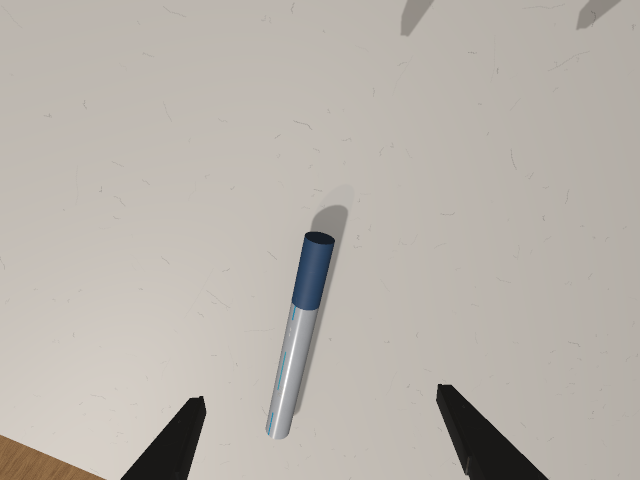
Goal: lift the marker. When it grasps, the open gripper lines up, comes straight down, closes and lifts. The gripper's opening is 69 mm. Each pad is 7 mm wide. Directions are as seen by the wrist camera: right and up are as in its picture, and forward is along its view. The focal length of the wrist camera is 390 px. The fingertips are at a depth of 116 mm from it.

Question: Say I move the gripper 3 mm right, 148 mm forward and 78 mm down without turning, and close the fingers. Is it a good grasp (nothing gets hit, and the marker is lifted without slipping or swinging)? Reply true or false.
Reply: false
